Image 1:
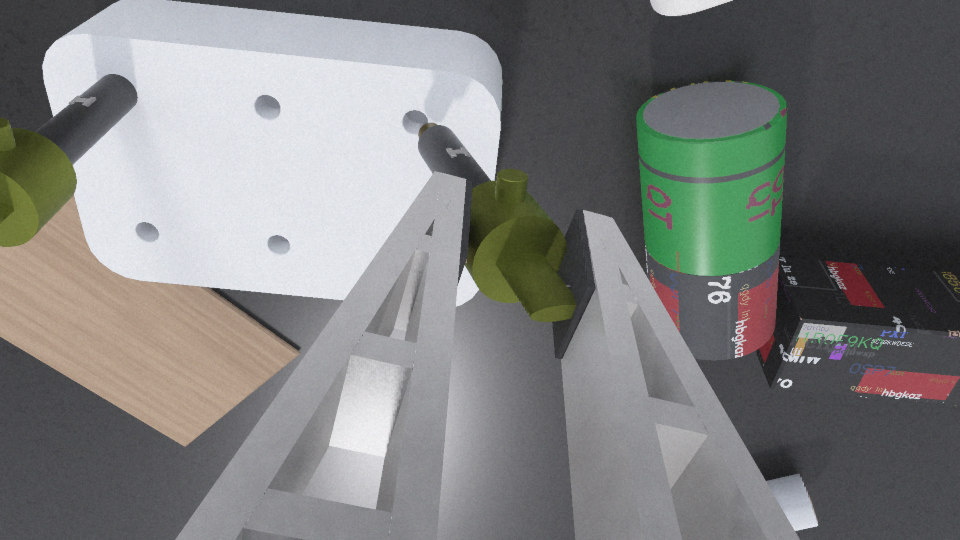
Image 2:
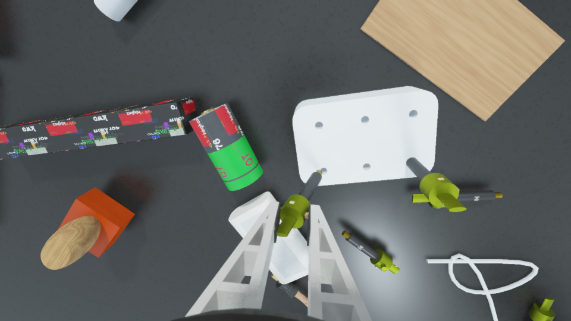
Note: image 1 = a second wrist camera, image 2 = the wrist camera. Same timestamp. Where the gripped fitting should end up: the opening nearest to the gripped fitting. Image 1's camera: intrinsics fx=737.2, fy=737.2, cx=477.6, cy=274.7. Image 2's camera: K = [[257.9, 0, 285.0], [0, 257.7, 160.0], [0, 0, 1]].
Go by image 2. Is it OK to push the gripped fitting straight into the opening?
No. Tilt the gripped fitting's tail end 20° right and 5° closer to the camera, pivoting on its leading end. Shift the gripped fitting 2.7 mm right and 0.6 mm farther from the camera. Then slide it straight in.
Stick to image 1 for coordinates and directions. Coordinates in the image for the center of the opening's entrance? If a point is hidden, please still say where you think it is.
(415, 122)
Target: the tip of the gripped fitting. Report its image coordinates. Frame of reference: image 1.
(429, 133)
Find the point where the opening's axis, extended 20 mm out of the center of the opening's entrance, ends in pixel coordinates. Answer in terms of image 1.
(400, 177)
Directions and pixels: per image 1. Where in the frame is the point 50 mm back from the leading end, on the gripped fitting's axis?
(540, 289)
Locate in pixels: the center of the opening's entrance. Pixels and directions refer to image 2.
(323, 171)
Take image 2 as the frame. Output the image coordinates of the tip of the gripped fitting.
(319, 172)
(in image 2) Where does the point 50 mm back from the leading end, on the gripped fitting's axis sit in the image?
(285, 227)
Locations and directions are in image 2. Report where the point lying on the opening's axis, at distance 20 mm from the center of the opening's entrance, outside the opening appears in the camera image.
(325, 186)
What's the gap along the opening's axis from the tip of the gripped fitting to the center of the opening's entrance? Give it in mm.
2.5 mm
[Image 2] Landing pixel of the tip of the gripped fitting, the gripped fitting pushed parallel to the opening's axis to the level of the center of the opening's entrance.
(319, 170)
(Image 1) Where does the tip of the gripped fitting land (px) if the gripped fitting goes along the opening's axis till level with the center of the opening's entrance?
(430, 127)
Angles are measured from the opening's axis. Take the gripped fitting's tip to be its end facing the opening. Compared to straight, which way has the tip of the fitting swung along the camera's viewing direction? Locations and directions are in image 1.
Away from the camera
